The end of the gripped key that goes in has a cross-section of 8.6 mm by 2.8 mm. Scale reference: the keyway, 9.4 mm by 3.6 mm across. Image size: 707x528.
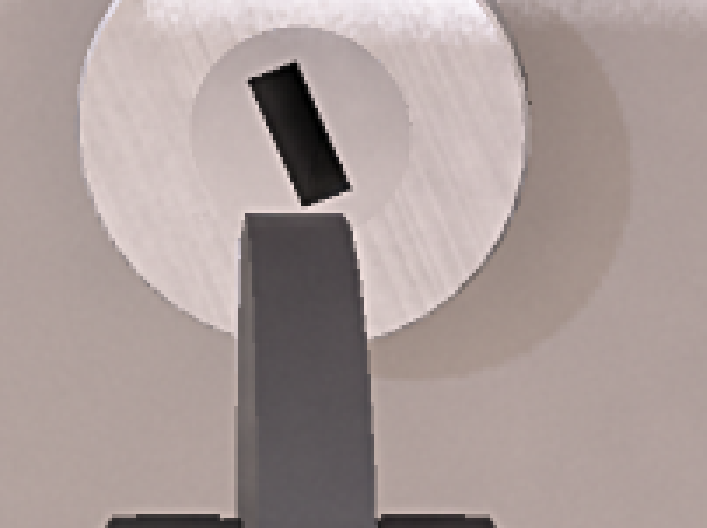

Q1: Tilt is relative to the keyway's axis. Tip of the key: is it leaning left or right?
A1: Left.

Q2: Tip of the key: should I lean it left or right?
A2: Right.

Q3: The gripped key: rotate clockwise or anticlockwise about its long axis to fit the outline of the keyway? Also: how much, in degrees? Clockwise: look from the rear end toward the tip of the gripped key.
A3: anticlockwise, 24°

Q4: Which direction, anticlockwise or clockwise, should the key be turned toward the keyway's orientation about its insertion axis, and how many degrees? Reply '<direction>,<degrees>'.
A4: anticlockwise,24

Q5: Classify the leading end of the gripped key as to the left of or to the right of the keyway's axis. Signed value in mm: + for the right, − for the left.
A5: +0.2

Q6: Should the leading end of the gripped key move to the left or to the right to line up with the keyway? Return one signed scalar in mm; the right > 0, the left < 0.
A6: -0.2

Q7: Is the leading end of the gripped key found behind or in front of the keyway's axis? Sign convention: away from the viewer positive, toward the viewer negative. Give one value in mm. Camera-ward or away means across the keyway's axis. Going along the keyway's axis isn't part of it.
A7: -0.2

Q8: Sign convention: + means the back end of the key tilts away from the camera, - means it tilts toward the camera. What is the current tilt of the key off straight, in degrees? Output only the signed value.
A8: -5

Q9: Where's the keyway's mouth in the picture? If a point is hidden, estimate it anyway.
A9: (300, 134)

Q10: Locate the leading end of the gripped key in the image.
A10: (261, 265)

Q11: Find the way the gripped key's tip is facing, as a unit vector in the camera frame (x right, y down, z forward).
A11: [-0.06, -0.11, 0.99]

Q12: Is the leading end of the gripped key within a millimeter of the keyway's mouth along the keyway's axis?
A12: no

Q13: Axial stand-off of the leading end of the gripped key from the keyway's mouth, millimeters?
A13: 24.5 mm

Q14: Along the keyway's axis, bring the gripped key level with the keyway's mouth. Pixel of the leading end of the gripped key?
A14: (304, 133)
